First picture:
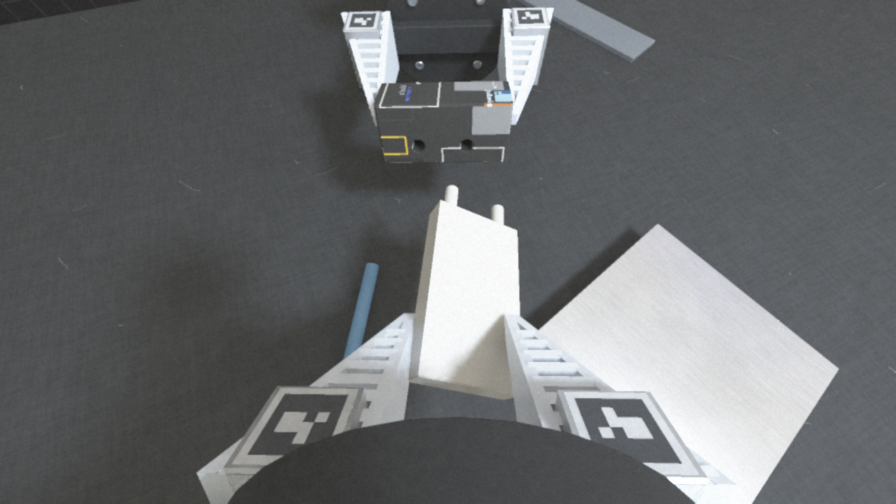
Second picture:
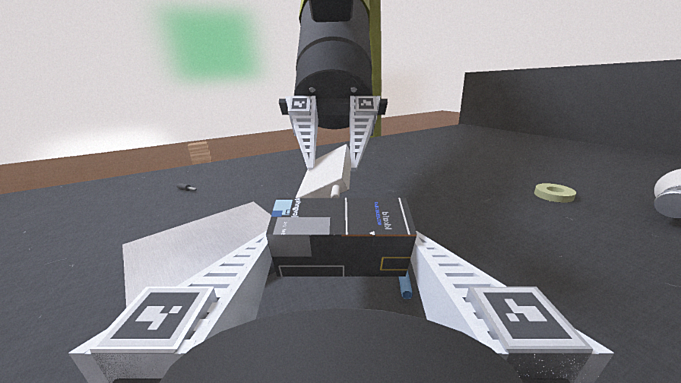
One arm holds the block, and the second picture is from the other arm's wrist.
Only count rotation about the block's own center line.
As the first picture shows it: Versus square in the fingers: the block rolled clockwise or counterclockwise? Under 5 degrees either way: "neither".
clockwise

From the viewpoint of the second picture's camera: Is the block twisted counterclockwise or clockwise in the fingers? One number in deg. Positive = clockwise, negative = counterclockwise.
-28

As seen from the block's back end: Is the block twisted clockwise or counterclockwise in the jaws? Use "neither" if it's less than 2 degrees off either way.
clockwise
